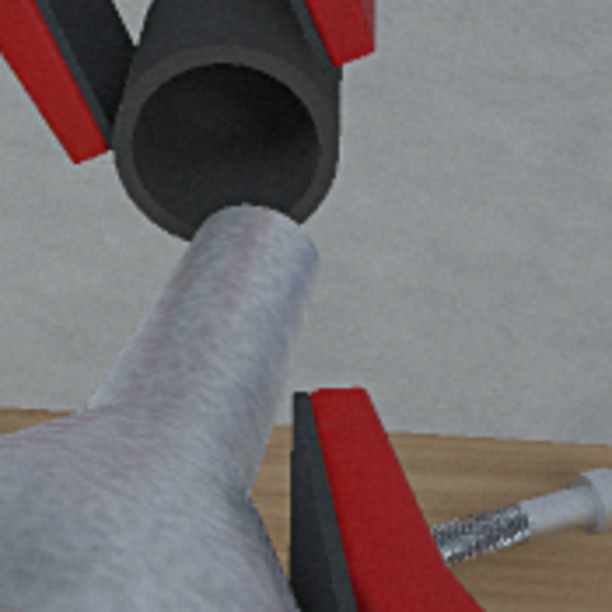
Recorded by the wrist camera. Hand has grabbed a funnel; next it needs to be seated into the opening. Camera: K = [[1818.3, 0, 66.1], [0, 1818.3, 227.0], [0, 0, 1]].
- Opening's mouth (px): [224, 149]
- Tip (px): [256, 261]
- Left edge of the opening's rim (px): [132, 137]
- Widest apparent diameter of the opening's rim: 188 px
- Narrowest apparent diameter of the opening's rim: 167 px
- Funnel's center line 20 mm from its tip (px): [190, 400]
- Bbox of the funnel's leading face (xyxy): [193, 205, 320, 316]
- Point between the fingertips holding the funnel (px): [20, 519]
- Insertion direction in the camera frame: [0.14, -0.48, 0.87]
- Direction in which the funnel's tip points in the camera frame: [0.33, -0.51, 0.79]
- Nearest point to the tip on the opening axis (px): [214, 217]
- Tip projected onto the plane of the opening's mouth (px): [263, 191]

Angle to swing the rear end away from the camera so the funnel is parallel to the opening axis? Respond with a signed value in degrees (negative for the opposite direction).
-5

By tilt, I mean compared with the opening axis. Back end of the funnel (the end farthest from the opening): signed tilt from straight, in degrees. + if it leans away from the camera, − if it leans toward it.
5°

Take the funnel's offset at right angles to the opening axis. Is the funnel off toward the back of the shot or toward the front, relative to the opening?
Toward the back

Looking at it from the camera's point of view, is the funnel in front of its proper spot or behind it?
behind

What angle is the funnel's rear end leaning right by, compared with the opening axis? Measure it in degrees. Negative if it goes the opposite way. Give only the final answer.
-11

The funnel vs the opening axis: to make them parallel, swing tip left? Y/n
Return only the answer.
Yes

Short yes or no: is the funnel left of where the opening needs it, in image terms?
No

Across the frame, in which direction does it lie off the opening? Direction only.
right
